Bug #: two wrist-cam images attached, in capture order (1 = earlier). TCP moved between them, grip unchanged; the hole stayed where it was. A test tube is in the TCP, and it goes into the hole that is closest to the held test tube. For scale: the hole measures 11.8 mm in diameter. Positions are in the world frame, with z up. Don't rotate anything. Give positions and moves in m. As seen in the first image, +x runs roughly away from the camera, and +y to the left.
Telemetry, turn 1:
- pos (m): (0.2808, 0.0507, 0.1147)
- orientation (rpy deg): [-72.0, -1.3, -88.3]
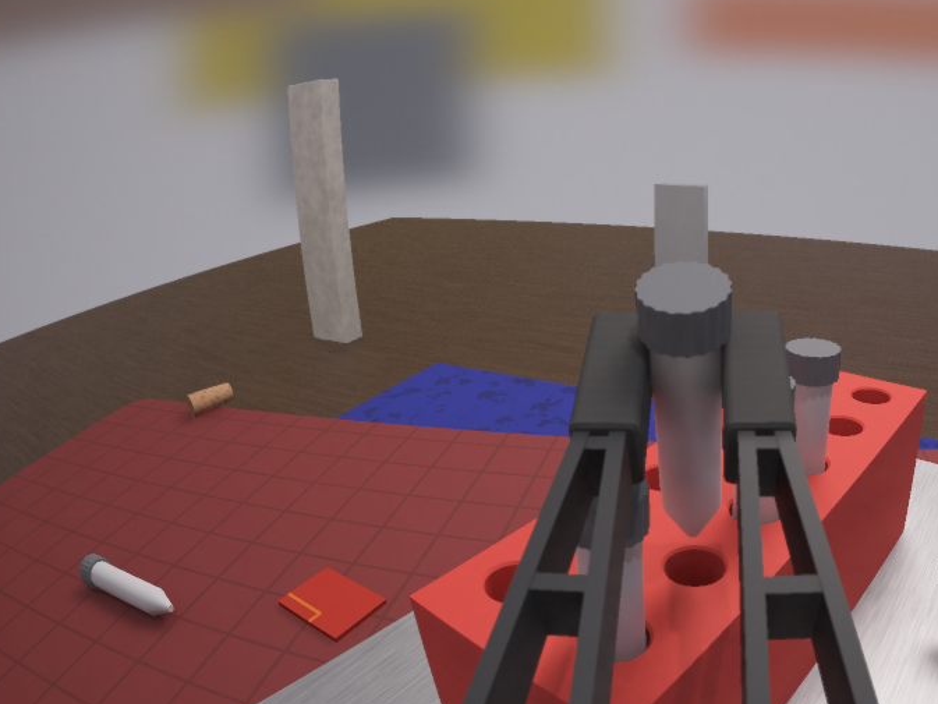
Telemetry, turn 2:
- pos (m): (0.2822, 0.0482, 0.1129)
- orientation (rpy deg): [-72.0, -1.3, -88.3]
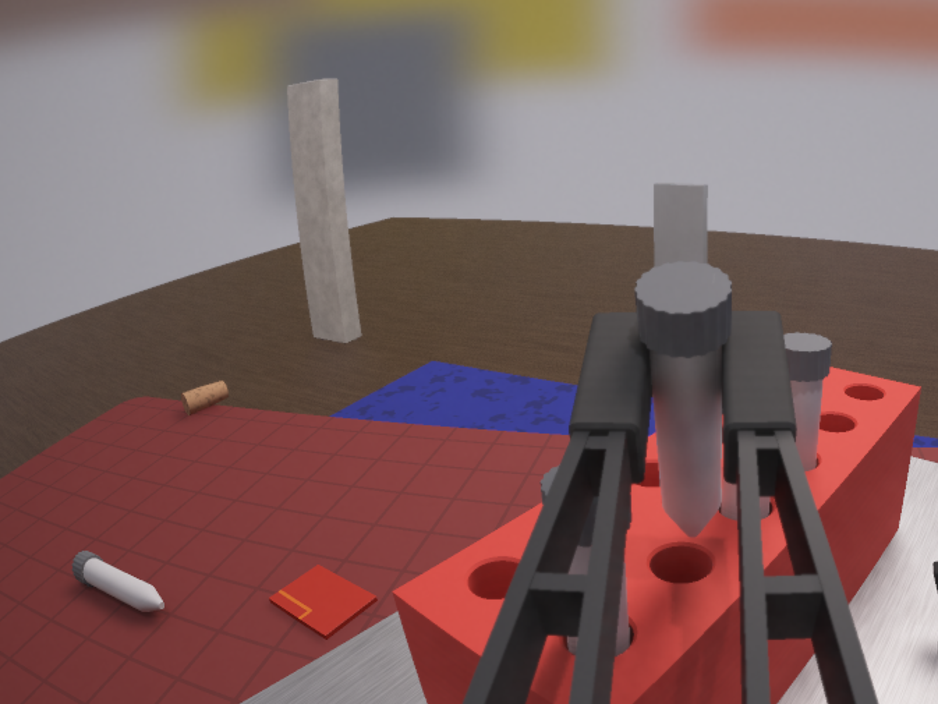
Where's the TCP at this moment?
(0.2822, 0.0482, 0.1129)
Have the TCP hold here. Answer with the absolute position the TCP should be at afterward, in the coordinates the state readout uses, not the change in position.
(0.2822, 0.0482, 0.1129)
